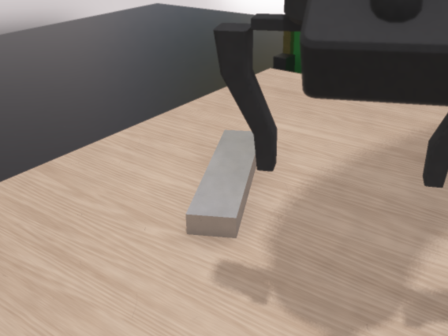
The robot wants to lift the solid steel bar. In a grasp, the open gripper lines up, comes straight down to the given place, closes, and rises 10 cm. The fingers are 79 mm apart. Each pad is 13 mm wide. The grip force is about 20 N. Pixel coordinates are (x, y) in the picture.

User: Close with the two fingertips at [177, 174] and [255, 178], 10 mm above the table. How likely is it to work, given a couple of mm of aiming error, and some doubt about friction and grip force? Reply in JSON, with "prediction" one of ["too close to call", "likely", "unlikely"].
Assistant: {"prediction": "likely"}
